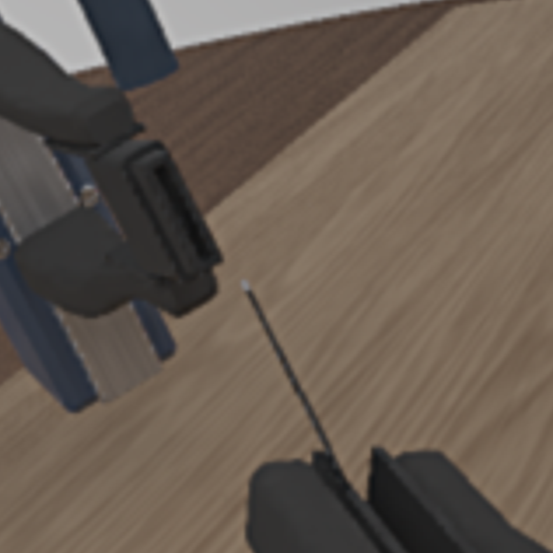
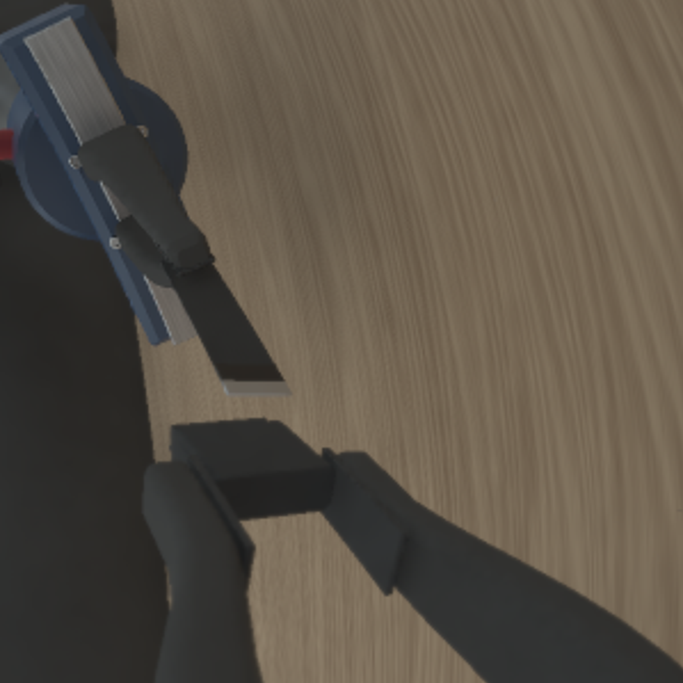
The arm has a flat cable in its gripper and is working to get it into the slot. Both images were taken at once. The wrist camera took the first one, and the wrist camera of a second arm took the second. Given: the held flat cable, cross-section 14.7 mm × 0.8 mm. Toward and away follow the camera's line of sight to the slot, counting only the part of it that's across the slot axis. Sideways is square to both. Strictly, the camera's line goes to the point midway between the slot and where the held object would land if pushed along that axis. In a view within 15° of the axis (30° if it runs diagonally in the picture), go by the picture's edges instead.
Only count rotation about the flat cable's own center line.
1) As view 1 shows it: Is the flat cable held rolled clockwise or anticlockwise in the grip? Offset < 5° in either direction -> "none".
anticlockwise

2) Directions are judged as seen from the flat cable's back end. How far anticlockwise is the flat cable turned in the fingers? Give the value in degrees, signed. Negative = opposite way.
28

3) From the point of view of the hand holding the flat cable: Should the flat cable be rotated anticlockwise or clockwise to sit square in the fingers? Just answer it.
clockwise

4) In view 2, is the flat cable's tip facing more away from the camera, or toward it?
toward
